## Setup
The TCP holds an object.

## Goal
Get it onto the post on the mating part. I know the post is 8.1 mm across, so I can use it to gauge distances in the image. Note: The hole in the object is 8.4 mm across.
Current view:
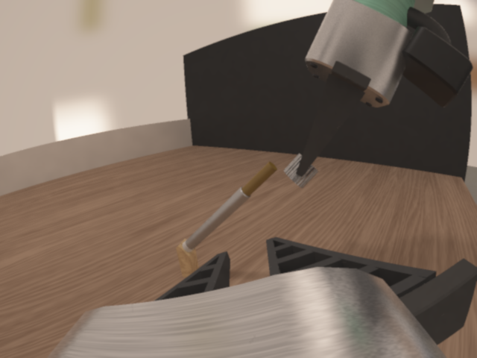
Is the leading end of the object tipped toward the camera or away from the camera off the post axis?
toward

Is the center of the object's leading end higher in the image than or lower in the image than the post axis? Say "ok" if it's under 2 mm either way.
lower

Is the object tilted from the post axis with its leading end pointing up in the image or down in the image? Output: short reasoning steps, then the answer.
Leading end at (293, 179)
10 mm back along its center line: (303, 168)
If it were straight, that would be at (303, 169)
The difference has a component of 1.0 px up in the image
At about 1.45 px/mm, that's 1.0 / 1.45 = 0.7 mm
Its tail end leans asin(0.7 / 10) = 4° that way, so its leading end points down in the image
Answer: down
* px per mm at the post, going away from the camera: 0.4
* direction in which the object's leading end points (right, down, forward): [-0.64, 0.72, 0.27]
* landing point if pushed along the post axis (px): (289, 182)
